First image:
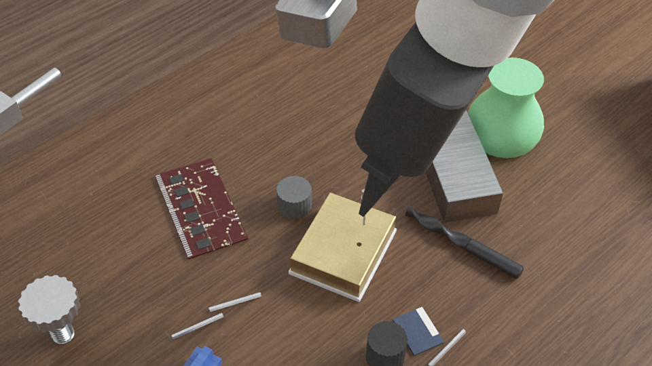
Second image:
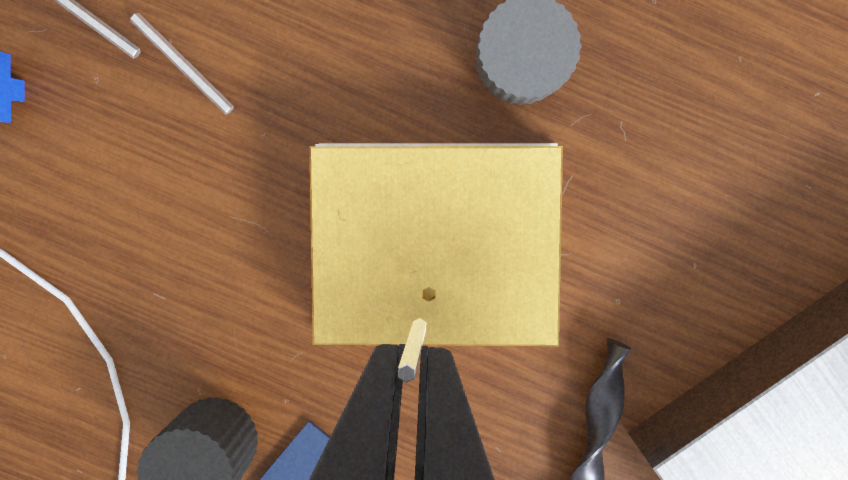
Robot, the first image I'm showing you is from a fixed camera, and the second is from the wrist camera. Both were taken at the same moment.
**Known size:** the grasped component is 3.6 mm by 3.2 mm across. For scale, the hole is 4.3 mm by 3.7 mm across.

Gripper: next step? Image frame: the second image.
Turn the grasped component 4.0 degrees anticlockwise, as seen from its tail end. Shift the grasped component 2 mm to the right and 2 mm toward the top of the picture. Then push it straight in.
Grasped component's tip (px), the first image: (362, 224)
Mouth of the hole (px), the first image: (359, 244)
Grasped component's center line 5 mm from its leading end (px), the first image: (362, 219)
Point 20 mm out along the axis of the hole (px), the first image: (360, 228)
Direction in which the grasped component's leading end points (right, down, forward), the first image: [0.00, 0.62, 0.79]
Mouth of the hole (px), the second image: (428, 294)
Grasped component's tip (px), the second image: (419, 325)
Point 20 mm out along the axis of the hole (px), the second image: (427, 308)
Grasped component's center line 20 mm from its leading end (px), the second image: (413, 346)
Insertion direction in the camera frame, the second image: [0.02, -0.10, 0.99]
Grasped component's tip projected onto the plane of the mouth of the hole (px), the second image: (422, 302)
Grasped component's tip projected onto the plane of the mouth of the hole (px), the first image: (361, 247)
